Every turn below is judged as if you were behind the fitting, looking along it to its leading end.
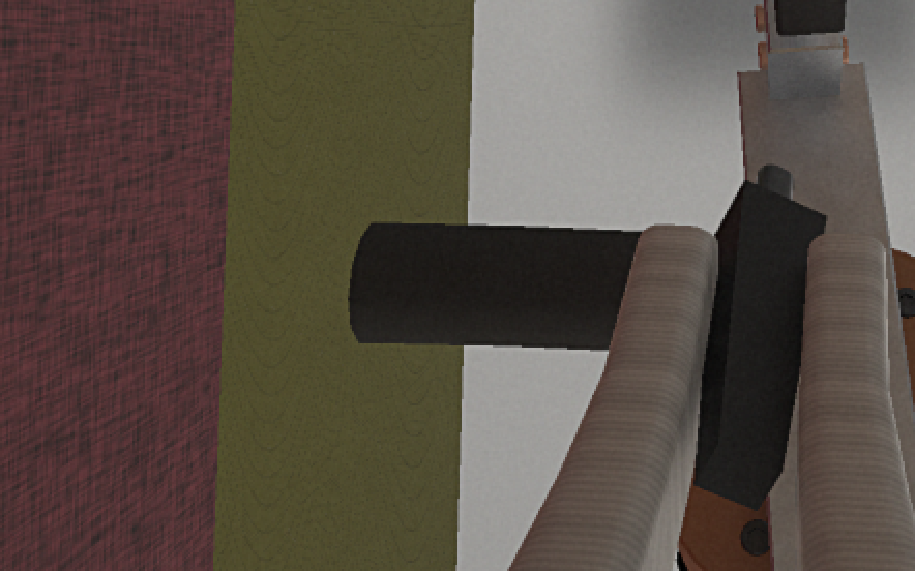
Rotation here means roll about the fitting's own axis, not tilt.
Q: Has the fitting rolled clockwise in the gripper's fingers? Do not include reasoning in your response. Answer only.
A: Yes

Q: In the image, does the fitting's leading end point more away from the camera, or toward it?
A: Away
